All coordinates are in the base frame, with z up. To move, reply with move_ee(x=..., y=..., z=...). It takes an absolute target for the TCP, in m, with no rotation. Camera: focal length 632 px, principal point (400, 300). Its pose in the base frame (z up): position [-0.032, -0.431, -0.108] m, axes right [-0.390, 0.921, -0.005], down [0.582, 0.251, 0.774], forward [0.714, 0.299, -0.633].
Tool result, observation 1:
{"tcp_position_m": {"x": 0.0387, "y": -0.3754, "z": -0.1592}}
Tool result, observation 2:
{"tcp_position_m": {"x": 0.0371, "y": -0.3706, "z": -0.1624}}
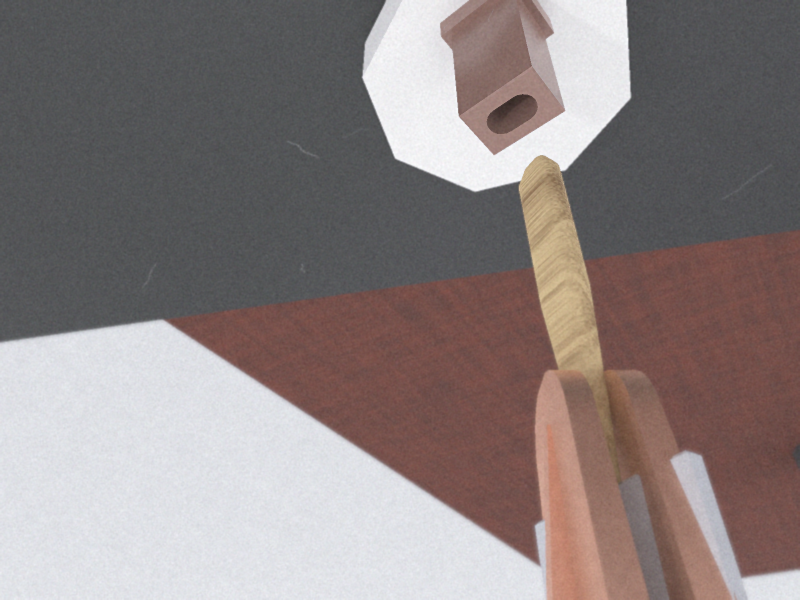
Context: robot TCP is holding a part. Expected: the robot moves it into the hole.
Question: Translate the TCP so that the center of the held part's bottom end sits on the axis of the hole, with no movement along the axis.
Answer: move_ee(x=0.0384, y=-0.3734, z=-0.1624)
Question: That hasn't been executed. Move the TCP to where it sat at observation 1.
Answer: move_ee(x=0.0387, y=-0.3754, z=-0.1592)
